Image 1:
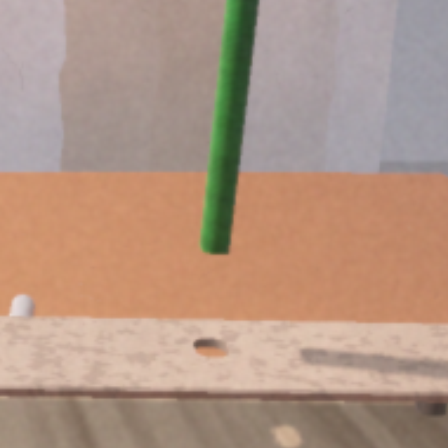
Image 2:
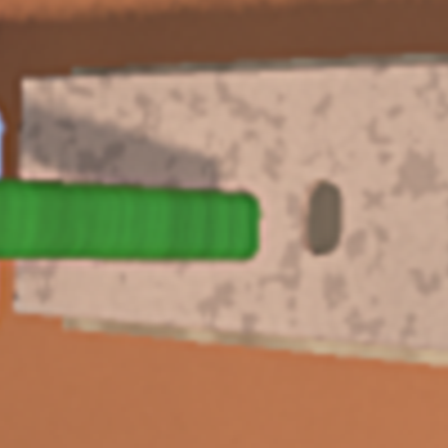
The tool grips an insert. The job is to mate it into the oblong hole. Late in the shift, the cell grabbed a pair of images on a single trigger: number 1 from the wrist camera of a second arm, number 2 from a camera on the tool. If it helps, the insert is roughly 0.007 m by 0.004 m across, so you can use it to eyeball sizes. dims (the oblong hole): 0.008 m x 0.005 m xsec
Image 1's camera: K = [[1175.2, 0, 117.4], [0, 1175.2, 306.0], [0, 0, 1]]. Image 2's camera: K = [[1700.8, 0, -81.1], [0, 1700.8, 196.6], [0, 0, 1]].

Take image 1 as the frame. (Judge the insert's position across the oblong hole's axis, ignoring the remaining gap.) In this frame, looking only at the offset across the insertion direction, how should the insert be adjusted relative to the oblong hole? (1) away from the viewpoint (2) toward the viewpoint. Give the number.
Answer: 2
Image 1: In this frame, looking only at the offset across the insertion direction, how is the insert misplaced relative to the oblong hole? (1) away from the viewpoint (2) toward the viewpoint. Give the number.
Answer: 1
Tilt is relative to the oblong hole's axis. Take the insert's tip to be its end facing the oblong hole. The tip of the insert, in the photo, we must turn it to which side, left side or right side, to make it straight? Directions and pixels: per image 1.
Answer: right
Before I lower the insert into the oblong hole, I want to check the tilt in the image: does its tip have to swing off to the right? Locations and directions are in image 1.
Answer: Yes
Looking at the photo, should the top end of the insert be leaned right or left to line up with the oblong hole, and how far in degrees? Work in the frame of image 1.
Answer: Left, 3°
